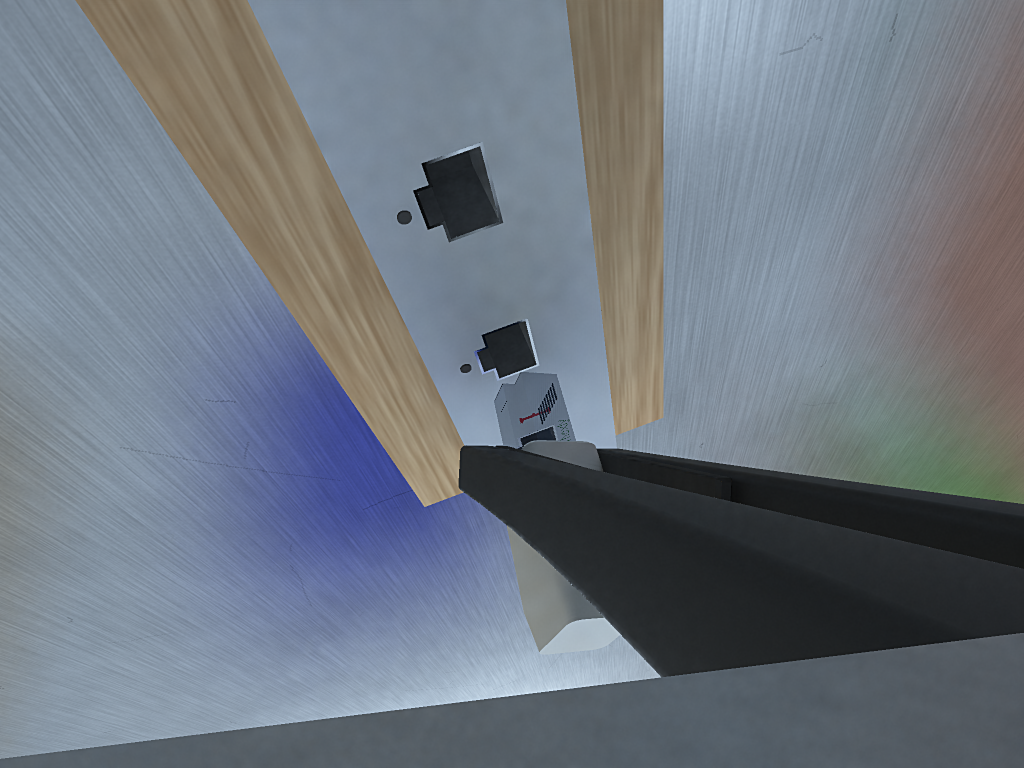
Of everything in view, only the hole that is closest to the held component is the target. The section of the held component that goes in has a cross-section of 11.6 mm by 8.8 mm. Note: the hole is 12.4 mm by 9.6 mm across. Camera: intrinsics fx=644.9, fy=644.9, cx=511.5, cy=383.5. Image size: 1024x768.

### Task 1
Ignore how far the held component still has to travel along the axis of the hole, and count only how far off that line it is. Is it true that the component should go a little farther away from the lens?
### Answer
No
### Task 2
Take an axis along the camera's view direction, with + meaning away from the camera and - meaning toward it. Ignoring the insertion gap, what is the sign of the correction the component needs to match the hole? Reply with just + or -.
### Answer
-
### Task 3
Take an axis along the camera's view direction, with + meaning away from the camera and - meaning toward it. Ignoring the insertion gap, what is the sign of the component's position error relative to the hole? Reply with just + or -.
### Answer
+
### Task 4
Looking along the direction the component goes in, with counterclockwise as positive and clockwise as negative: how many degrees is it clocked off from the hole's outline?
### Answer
-29°
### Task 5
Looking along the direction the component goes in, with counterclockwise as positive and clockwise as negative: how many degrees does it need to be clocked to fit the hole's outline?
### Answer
29°
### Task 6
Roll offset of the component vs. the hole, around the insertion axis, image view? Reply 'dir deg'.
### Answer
cw 29
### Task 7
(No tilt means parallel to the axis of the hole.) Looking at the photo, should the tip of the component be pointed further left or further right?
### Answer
It should be pointed further left.
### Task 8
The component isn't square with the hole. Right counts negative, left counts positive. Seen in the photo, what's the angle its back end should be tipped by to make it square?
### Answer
-7°
